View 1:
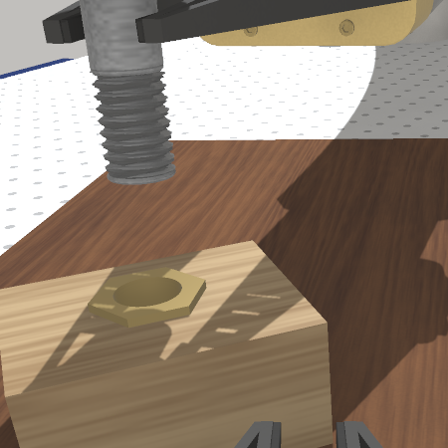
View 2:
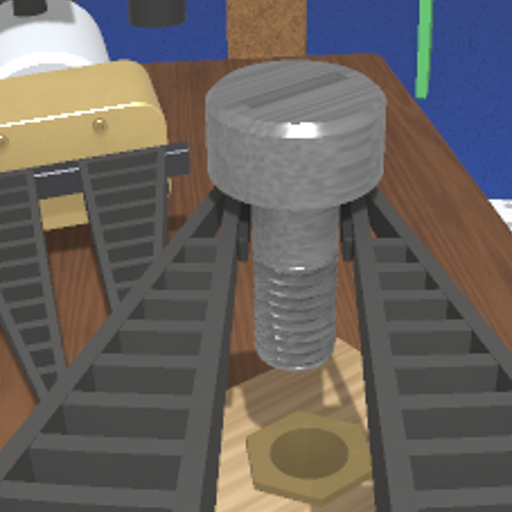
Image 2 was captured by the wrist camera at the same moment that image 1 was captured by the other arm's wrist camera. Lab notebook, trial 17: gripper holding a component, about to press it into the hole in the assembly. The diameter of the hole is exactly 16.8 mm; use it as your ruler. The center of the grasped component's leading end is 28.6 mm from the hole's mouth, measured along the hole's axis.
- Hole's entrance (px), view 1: [147, 291]
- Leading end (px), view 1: [142, 176]
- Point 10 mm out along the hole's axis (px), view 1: [141, 253]
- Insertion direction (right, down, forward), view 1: [0.05, 0.86, 0.51]
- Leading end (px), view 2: [295, 347]
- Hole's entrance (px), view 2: [309, 452]
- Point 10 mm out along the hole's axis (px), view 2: [309, 416]
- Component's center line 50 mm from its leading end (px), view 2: [295, 111]
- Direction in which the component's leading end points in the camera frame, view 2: [0.00, 0.92, 0.40]
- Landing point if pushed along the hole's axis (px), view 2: [295, 456]
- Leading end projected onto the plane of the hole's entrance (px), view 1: [160, 290]

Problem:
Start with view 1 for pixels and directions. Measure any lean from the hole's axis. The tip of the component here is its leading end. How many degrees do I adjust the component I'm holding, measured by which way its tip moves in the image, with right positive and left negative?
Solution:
2°

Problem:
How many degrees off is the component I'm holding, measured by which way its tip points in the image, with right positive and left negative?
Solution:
-2°

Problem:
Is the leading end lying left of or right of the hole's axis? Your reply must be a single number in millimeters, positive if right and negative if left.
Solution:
3.1

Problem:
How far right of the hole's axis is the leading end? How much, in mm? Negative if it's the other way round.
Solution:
3.1
